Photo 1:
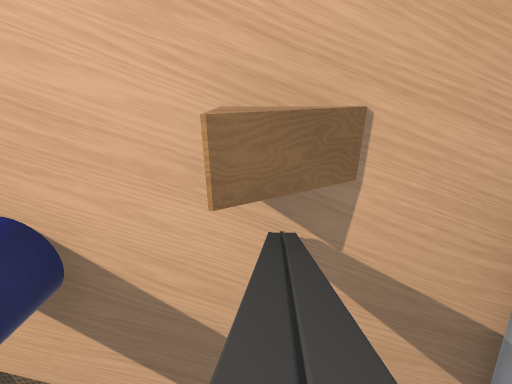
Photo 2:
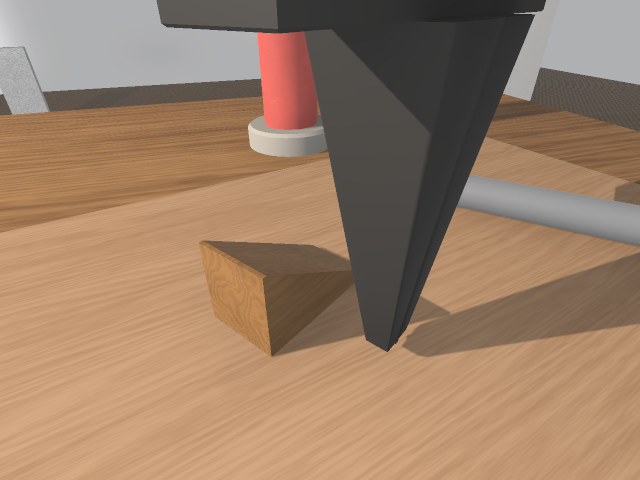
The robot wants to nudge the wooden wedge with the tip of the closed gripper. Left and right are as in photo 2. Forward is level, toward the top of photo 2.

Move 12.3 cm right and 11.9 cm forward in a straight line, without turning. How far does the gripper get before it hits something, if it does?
About 13.7 cm
